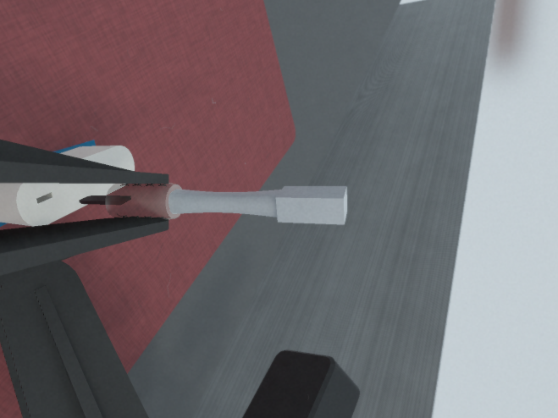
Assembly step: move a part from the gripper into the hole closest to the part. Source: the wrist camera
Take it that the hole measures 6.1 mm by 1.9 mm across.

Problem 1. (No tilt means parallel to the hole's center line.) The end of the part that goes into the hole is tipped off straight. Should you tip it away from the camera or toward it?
away

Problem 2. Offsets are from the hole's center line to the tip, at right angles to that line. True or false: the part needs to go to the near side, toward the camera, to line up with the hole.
False

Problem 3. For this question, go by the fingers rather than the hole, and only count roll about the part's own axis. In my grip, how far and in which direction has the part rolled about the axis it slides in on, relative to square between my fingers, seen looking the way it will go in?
18° counterclockwise

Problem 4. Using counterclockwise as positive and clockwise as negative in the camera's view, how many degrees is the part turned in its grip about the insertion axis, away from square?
+18°

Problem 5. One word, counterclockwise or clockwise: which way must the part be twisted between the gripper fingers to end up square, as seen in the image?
clockwise

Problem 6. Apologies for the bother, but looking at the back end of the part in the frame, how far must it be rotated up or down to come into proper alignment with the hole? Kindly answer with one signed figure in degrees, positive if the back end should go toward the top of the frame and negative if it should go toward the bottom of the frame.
-2°
